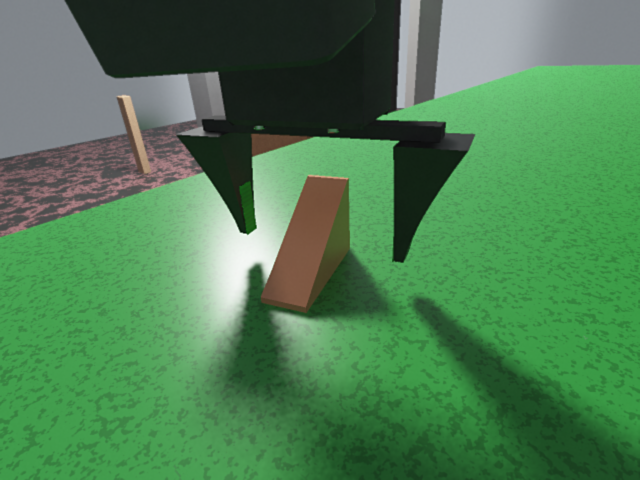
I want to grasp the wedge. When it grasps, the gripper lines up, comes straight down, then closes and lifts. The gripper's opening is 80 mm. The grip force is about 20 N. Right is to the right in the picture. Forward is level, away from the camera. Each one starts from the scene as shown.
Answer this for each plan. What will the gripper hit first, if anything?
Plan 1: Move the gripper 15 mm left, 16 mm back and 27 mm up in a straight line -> Nothing
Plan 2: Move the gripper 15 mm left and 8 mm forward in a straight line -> Nothing
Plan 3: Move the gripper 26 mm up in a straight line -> Nothing
